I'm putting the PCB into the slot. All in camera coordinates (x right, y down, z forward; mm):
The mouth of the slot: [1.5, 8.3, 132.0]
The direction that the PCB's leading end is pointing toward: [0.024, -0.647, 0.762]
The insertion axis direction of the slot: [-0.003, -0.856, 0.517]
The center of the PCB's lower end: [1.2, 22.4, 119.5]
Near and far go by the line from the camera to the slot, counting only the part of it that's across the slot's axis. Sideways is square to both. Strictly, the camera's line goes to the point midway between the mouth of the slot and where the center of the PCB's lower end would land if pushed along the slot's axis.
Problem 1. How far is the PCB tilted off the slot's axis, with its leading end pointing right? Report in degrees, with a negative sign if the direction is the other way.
+1
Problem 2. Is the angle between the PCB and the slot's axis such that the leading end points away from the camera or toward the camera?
Away
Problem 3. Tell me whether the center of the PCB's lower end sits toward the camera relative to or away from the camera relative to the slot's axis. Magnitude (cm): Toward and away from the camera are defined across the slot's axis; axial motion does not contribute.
Toward, 0.35 cm
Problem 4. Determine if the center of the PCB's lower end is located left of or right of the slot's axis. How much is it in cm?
Left, 0.04 cm
